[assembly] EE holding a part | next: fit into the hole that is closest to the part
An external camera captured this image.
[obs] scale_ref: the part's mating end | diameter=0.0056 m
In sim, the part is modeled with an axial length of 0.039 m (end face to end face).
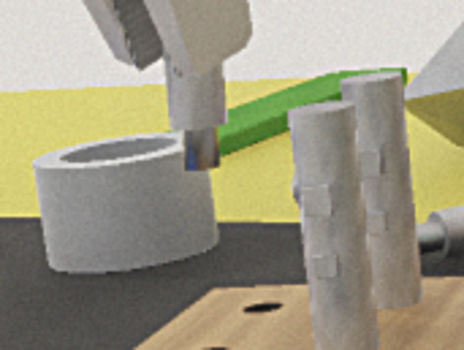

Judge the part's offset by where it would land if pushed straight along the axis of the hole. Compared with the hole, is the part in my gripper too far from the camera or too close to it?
It's too far from the camera.

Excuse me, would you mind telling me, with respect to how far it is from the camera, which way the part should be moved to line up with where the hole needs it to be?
Nearer the camera

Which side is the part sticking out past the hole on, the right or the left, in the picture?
left
